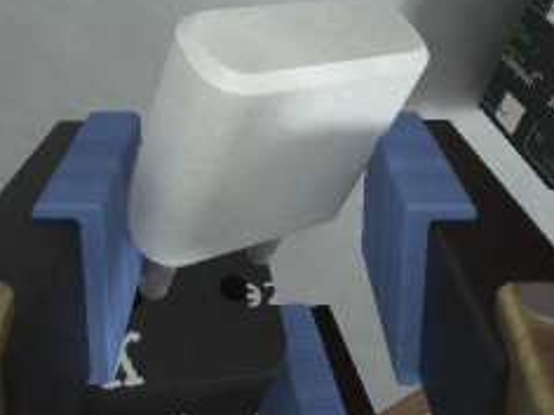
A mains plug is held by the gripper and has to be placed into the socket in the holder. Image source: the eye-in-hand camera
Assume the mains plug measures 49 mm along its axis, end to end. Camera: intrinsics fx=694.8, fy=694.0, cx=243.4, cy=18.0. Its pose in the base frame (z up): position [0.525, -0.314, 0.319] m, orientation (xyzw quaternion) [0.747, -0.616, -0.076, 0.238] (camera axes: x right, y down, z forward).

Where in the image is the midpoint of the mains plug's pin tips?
[207, 270]

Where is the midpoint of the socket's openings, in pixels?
[181, 291]

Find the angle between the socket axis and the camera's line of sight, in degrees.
32 deg

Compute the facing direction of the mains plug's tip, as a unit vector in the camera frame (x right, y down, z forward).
[-0.29, 0.78, 0.56]

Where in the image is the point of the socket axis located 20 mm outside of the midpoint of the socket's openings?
[201, 223]

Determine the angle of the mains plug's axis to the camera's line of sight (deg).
37 deg

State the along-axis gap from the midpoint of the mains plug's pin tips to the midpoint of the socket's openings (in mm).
16.1 mm

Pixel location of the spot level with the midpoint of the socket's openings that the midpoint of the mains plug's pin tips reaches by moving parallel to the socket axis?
[190, 323]

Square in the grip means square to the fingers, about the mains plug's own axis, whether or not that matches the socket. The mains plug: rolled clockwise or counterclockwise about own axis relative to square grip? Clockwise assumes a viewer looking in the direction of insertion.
Counterclockwise

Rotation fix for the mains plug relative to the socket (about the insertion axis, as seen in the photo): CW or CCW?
CW

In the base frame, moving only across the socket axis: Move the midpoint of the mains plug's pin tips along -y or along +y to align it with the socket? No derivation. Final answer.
+y

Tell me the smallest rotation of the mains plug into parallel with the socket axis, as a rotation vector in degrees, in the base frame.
[-1, -1, 5]

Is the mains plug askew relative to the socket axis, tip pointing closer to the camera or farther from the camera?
Closer

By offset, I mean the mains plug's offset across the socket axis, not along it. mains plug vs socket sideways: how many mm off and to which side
3.0 mm, right

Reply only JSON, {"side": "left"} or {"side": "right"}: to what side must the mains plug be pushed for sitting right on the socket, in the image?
{"side": "left"}

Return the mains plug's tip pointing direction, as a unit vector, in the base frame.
[-0.98, 0.03, -0.19]

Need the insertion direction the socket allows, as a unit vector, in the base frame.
[-0.98, -0.05, -0.20]

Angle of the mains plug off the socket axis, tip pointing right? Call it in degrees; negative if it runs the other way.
-4

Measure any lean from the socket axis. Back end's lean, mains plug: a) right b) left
a

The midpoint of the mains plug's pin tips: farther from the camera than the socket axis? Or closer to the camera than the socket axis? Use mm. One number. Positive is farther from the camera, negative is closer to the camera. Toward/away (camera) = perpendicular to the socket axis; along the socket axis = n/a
-5.2
